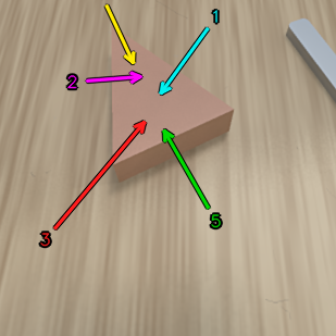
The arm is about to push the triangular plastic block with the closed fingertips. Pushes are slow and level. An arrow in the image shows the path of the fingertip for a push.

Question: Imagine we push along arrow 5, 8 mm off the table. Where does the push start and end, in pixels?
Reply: From (208, 207) to (164, 131)

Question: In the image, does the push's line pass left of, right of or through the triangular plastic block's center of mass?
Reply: Through it

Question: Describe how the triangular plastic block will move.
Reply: It slides along with almost no turn.
